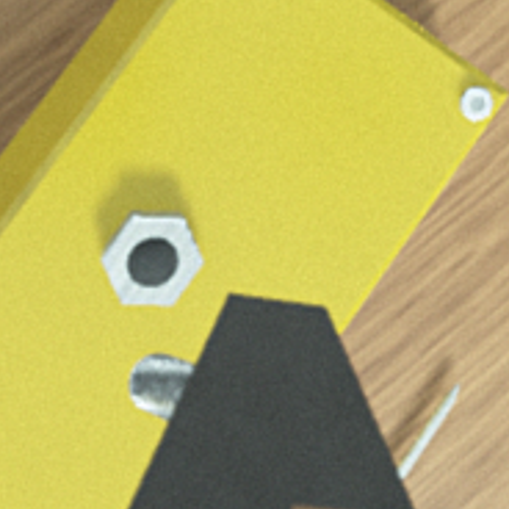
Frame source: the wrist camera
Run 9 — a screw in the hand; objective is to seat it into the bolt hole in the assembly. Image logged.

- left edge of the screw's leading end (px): [128, 389]
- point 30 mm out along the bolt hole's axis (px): [164, 328]
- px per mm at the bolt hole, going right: 5.8
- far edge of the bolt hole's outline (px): [156, 287]

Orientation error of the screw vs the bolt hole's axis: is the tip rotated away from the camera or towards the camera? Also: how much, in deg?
14° away

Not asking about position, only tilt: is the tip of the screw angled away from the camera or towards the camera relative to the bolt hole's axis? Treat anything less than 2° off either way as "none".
away
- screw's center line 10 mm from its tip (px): [175, 389]
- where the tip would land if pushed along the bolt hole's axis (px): [137, 261]
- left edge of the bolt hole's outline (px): [126, 268]
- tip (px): [154, 381]
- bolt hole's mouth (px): [152, 262]

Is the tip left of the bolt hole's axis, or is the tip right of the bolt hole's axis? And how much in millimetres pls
3 mm left

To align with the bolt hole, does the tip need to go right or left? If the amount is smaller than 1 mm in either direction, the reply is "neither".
right

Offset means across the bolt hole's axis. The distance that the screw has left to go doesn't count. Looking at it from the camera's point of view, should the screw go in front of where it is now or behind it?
behind

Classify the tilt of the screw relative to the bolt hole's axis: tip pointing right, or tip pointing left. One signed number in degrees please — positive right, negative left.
-15

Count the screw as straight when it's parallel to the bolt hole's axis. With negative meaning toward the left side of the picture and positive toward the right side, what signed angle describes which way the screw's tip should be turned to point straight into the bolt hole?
+15°
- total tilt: 20°
